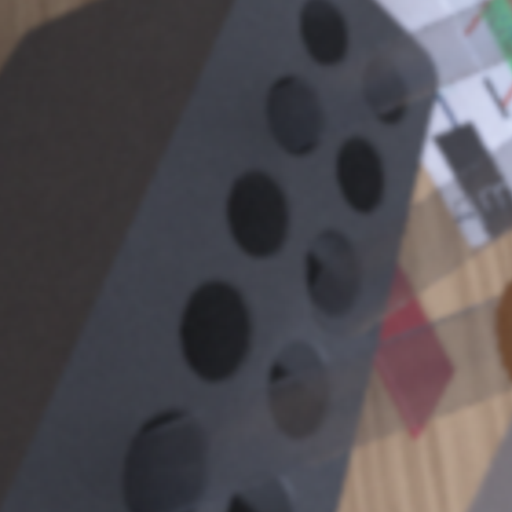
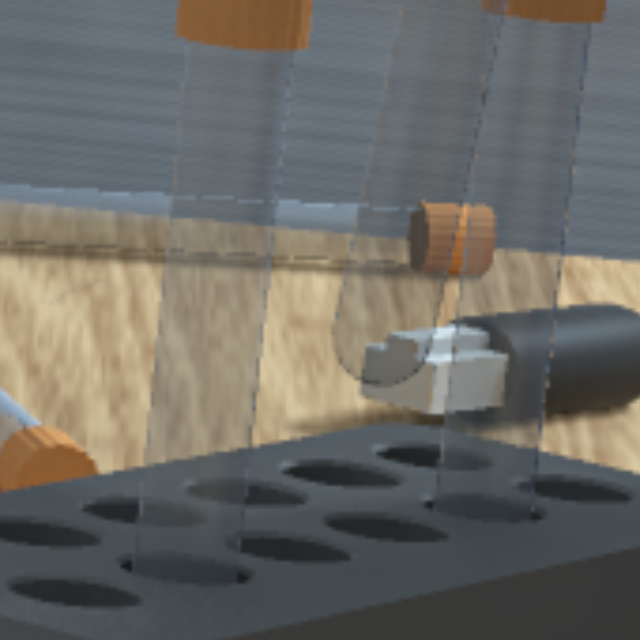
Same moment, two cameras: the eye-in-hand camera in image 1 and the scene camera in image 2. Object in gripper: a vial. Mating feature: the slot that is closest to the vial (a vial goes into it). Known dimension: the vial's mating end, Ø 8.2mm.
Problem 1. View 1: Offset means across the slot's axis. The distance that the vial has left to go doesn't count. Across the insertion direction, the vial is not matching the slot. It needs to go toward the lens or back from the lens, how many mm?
Toward the lens, 2.3 mm.

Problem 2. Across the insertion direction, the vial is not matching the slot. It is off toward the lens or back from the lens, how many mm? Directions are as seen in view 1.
Back from the lens, 2.3 mm.

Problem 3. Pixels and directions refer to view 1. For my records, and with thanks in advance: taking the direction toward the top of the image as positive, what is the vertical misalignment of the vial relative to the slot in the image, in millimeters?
-2.5 mm

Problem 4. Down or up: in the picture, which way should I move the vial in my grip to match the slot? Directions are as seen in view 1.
up

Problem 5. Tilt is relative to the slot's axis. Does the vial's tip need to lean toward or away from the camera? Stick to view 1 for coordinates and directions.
It needs to lean toward the camera.

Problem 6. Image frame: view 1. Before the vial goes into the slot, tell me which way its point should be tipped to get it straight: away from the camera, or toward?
Toward

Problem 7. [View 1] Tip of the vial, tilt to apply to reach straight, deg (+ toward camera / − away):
4°

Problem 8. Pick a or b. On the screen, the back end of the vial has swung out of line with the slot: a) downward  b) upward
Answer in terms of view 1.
b
